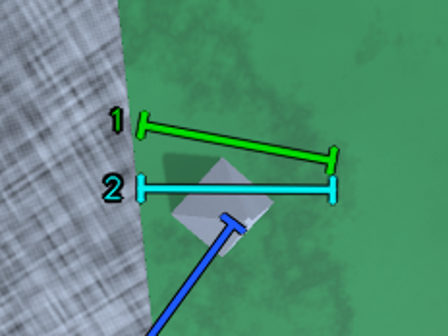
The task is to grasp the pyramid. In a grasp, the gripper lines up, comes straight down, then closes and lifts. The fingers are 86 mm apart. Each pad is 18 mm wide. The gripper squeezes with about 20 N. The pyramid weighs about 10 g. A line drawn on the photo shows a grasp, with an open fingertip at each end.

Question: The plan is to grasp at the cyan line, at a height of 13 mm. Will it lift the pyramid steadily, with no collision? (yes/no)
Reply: no
